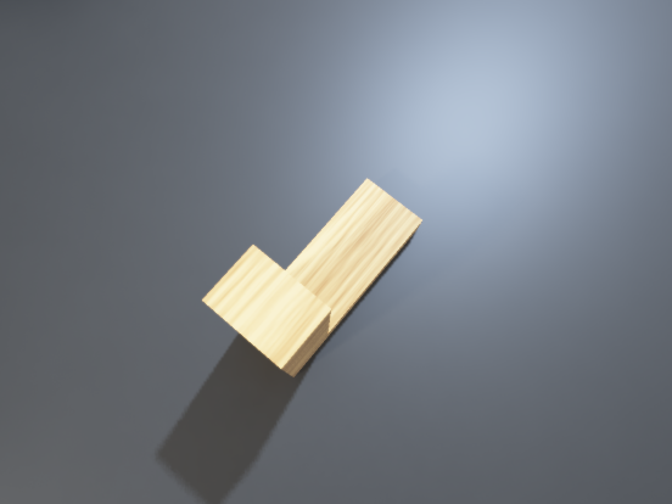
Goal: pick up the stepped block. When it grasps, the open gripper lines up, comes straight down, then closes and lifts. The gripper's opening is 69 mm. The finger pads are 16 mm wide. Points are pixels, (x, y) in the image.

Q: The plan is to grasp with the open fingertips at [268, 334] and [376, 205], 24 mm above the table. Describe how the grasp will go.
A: A finger hits the stepped block on the way in.
